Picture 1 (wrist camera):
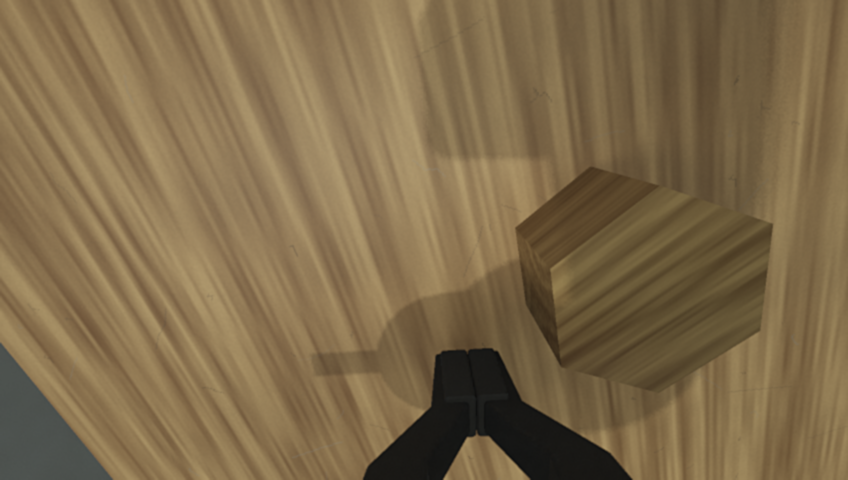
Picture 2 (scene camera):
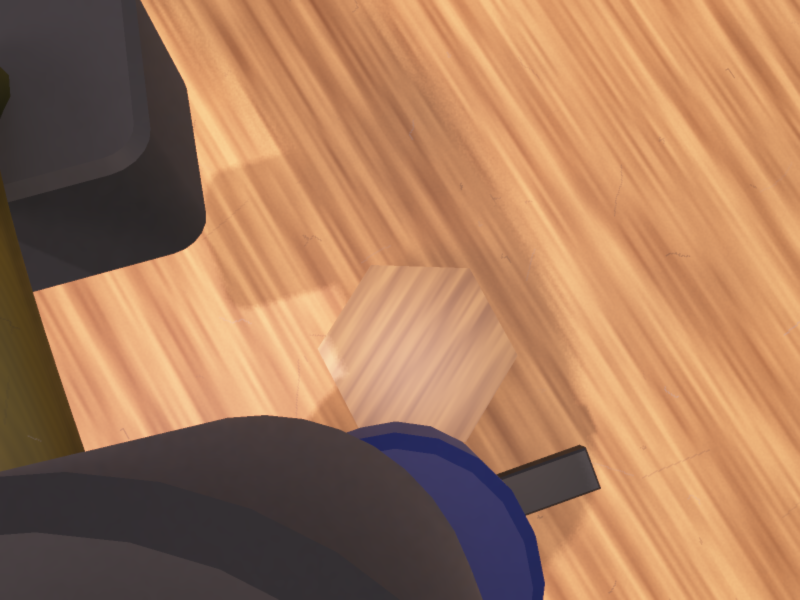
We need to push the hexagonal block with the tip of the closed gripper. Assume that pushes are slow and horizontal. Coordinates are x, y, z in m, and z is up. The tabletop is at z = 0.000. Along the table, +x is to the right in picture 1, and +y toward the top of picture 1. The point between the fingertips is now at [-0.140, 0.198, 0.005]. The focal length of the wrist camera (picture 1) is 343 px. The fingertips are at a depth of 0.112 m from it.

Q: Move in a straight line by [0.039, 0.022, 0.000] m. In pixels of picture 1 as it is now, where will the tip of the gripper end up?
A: [598, 308]

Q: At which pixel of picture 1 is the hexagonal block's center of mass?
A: [622, 273]

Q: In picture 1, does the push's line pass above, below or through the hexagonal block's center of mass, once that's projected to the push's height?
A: Below it

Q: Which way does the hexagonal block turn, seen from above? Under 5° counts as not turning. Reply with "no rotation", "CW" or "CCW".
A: CCW

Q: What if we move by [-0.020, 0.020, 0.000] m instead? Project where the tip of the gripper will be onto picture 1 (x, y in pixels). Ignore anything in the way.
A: [406, 313]
